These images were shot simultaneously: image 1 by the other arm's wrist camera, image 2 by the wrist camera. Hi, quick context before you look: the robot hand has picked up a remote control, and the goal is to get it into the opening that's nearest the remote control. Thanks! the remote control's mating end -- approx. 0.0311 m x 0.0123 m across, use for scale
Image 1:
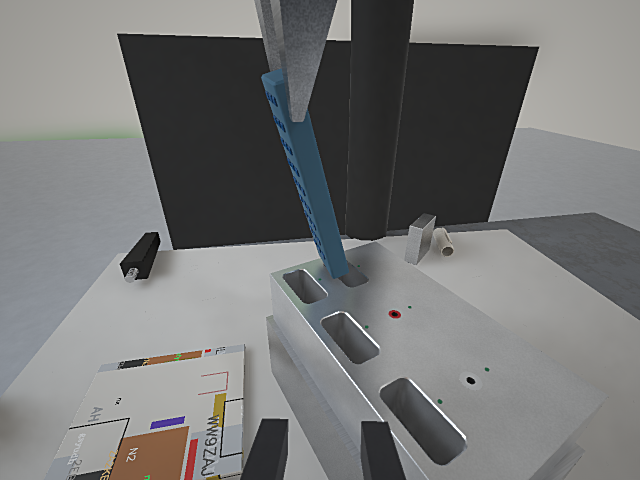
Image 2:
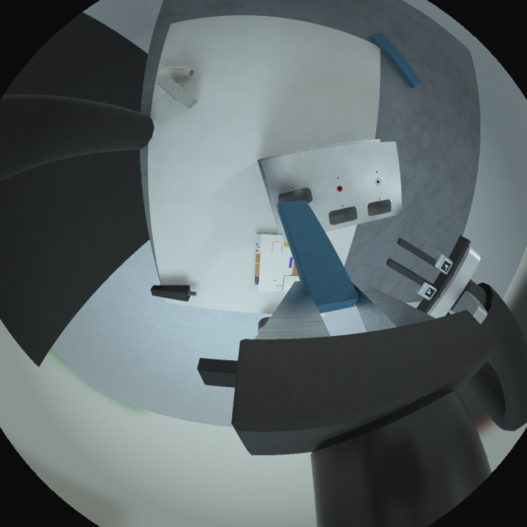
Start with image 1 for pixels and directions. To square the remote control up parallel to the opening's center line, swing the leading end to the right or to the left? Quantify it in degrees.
left, 13 degrees
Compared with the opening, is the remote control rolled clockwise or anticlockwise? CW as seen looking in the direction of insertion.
clockwise
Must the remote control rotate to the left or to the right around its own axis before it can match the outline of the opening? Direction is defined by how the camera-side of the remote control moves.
right
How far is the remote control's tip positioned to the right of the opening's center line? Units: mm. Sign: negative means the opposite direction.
-8.3
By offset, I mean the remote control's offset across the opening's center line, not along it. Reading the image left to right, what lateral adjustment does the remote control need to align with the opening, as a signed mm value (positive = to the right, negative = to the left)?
+8.3 mm
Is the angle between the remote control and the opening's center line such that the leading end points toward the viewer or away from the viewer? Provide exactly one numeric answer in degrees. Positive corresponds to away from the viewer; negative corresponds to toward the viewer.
11
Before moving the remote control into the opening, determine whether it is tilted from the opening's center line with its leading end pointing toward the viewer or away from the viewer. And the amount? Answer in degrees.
away, 11 degrees
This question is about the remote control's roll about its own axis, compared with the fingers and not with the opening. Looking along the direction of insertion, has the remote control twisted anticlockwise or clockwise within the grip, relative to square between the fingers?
anticlockwise
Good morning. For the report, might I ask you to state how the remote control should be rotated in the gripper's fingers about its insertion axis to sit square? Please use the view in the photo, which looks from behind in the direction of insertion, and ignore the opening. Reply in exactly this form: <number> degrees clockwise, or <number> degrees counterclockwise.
3 degrees clockwise
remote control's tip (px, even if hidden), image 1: (333, 263)
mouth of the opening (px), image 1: (345, 271)
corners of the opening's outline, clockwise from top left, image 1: (321, 262), (341, 256), (370, 280), (349, 288)
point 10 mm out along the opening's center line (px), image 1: (345, 258)
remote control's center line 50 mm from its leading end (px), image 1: (316, 203)
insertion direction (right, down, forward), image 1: [-0.01, 0.87, 0.49]
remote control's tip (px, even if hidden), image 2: (292, 205)
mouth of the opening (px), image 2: (295, 198)
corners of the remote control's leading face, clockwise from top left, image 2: (278, 202), (305, 200), (304, 209), (278, 211)
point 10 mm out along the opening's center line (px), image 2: (297, 200)
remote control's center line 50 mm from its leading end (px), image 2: (305, 234)
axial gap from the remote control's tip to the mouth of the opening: 5.0 mm
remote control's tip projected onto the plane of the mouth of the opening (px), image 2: (291, 204)
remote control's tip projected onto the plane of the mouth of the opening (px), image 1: (333, 269)
